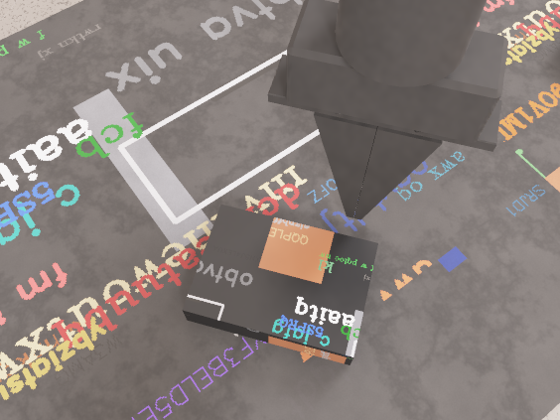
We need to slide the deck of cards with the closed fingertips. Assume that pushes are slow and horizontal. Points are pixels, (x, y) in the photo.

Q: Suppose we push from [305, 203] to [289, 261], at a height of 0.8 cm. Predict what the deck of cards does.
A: It slides along with almost no turn.

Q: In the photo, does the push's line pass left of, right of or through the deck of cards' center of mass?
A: Through it

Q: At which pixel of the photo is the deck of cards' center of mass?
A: [283, 281]

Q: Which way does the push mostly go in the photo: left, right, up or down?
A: down
